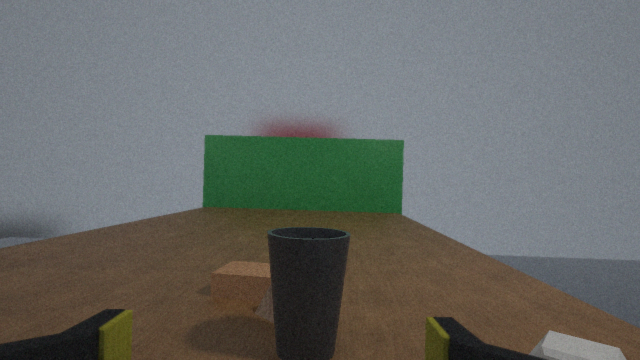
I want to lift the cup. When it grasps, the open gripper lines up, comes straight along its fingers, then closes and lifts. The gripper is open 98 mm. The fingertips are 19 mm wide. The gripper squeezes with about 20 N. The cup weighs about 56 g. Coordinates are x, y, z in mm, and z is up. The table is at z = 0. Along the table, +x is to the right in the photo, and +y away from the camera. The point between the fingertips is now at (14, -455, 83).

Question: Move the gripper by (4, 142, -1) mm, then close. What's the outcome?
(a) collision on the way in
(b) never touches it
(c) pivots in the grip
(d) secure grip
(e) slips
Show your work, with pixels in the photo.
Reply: Open fingertips: (241, 252) and (373, 256)
Their height above the table: 82 mm
Way in: clear.
The fingers overlap it by 11 mm from their tips.
They meet a corner or a slope.
That's too steep for friction to hold.
Answer: e

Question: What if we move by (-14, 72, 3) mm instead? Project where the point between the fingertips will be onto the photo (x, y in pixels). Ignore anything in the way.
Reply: (270, 274)
